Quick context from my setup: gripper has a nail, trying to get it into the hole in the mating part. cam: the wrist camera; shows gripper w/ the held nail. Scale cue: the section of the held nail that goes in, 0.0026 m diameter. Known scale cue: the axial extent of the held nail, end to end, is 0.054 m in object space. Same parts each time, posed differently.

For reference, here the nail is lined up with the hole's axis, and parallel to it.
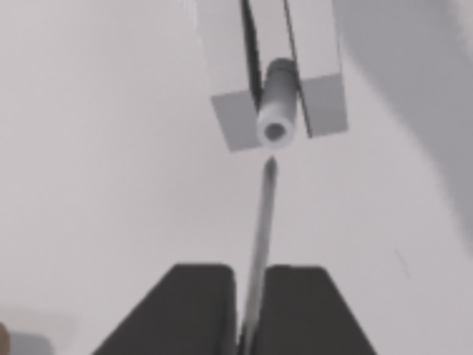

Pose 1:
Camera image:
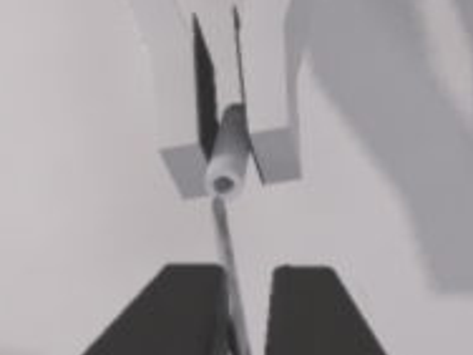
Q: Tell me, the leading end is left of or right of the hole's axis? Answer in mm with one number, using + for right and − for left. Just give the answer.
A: -0.9
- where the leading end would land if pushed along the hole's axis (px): (220, 177)

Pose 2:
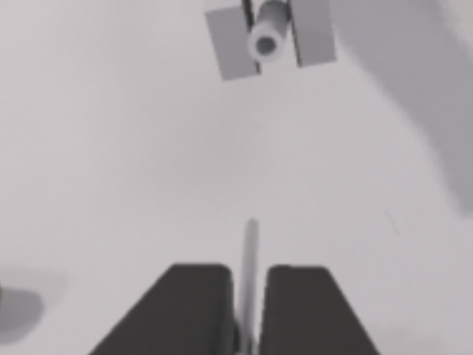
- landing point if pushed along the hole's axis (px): (262, 168)
